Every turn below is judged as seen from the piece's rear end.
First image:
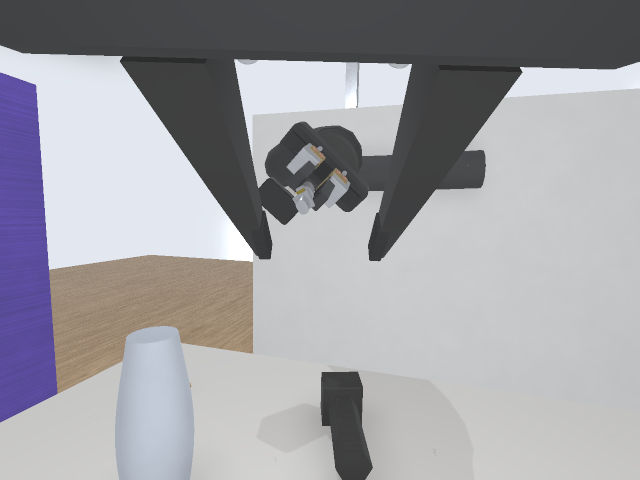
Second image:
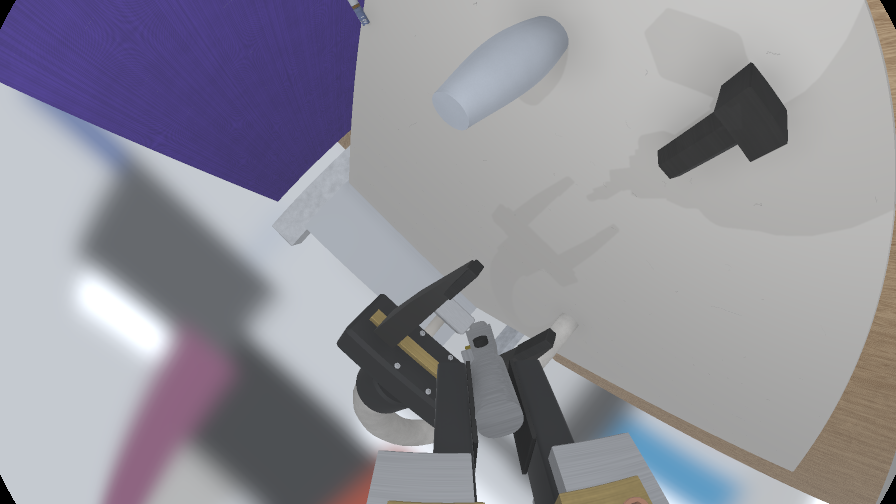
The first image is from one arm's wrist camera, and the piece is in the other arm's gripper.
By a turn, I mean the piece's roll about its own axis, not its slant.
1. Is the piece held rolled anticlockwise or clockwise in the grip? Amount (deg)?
18 degrees anticlockwise

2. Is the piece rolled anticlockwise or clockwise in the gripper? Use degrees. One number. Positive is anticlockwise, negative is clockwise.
18
